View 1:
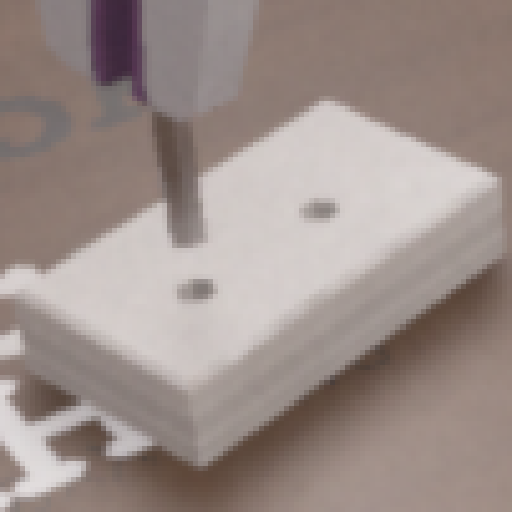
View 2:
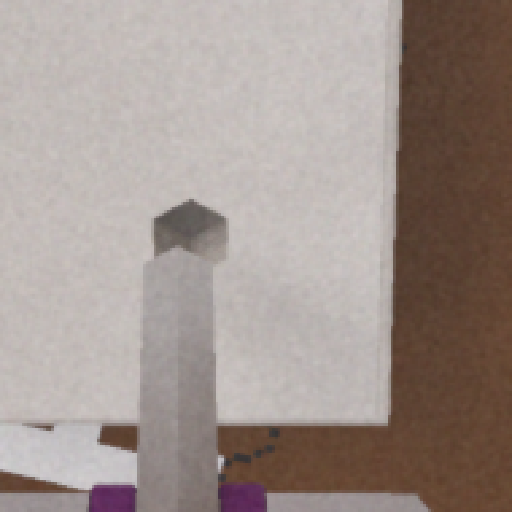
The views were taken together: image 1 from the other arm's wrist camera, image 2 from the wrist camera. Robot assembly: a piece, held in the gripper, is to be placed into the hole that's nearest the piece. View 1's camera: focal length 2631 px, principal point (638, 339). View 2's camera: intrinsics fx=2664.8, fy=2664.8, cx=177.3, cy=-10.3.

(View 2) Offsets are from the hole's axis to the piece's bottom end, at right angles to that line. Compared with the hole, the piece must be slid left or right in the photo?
Right
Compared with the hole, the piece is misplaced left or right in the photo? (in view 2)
Left
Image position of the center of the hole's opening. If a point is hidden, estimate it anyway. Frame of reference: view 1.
(196, 290)
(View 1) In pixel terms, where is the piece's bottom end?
(188, 240)
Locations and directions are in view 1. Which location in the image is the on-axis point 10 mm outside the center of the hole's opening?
(185, 215)
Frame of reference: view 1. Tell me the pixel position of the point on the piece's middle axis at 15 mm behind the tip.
(171, 123)
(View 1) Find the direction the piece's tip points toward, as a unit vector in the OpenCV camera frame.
[0.01, 0.79, 0.61]
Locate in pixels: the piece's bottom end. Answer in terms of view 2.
(177, 280)
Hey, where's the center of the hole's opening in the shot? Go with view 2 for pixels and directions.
(190, 238)
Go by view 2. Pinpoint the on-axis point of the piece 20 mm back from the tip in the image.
(177, 469)
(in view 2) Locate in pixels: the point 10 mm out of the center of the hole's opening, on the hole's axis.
(191, 319)
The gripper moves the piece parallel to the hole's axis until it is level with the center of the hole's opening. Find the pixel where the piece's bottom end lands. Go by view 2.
(177, 231)
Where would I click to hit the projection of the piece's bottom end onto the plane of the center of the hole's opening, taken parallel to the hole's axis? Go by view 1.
(194, 286)
